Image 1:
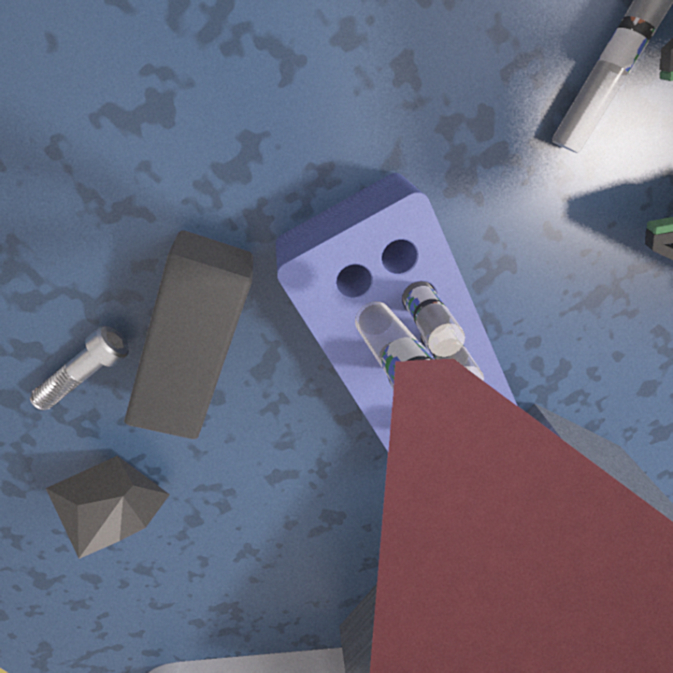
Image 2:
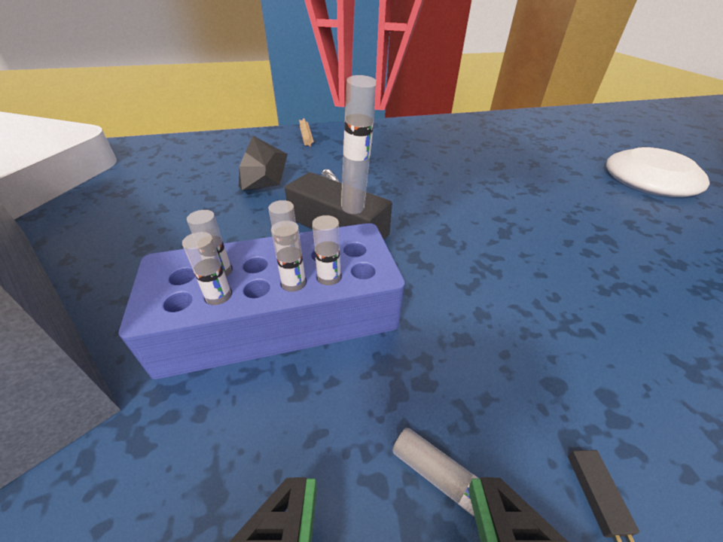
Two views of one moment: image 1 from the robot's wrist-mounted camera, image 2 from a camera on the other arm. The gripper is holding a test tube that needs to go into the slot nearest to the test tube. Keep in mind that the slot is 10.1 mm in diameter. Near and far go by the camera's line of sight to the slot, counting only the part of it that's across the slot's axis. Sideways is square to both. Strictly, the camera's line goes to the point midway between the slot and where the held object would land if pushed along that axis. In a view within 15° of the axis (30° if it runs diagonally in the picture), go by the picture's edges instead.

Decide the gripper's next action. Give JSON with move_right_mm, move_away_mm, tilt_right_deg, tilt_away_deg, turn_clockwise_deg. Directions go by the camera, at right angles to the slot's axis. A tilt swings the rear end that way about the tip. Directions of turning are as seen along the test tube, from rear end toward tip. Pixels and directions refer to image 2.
{"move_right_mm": 0.9, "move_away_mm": 0.9, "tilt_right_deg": -4, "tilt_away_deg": 6, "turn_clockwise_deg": 0}
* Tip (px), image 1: [372, 318]
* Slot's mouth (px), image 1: [354, 281]
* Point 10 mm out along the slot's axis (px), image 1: [360, 296]
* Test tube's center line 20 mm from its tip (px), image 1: [398, 352]
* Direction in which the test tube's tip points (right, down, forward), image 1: [-0.21, -0.39, 0.90]
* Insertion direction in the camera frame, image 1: [-0.12, -0.47, 0.87]
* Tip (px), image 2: [352, 207]
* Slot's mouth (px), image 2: [354, 249]
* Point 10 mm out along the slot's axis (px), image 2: [354, 230]
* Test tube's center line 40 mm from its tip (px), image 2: [360, 103]
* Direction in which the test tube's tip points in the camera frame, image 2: [-0.08, 0.66, 0.74]
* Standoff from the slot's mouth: 22 mm
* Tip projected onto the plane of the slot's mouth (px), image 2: [352, 250]
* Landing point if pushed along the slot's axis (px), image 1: [358, 283]
